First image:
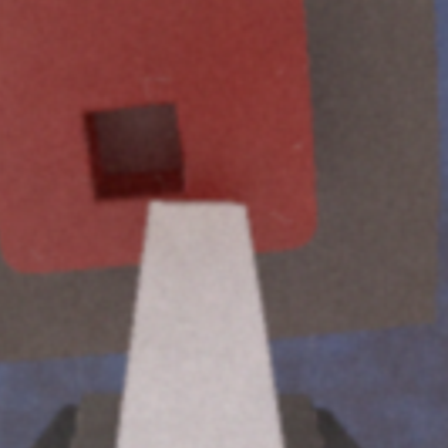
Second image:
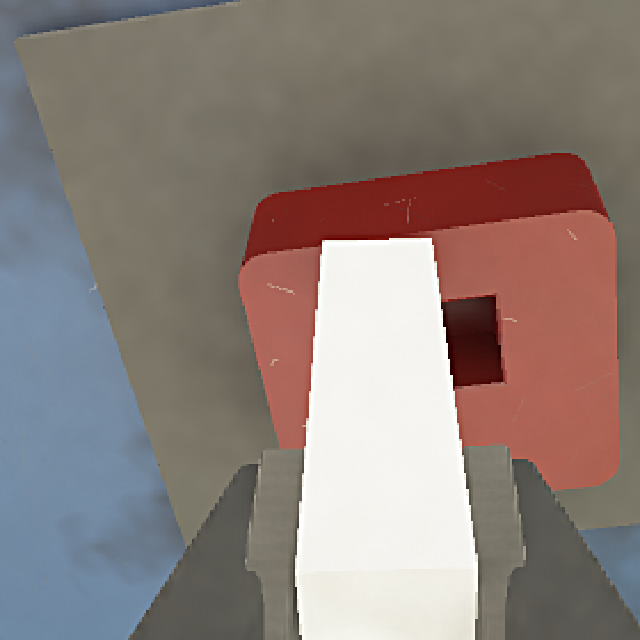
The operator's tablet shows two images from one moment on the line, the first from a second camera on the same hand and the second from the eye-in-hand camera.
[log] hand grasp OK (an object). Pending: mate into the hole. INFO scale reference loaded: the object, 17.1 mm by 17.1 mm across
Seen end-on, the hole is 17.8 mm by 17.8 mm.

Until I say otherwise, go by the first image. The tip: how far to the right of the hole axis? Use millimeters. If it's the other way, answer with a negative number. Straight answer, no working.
12.3
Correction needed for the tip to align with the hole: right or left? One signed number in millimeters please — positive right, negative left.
-12.3
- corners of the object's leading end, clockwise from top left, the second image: (322, 241), (431, 237), (431, 334), (328, 338)
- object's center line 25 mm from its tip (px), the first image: (196, 310)
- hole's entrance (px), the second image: (449, 347)
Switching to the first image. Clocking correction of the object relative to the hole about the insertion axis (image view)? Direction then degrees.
CCW 7 deg
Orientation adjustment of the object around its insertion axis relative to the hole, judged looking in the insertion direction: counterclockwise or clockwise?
counterclockwise
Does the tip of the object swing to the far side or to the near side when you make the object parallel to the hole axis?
far side
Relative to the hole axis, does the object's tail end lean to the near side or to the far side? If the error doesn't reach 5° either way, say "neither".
neither
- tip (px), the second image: (378, 289)
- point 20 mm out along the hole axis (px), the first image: (128, 183)
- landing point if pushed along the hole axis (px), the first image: (195, 232)
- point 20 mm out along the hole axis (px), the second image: (455, 412)
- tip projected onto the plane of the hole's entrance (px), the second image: (378, 268)
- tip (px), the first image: (196, 246)
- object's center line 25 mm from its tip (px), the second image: (380, 365)
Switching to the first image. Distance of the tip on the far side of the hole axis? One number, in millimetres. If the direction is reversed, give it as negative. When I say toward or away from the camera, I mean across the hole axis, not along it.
15.5
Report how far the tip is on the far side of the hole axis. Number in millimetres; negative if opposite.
15.5
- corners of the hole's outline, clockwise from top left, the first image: (82, 113), (176, 102), (185, 193), (94, 202)
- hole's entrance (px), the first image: (134, 153)
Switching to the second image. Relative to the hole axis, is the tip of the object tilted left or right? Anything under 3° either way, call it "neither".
neither
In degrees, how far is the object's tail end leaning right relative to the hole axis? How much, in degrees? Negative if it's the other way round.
1
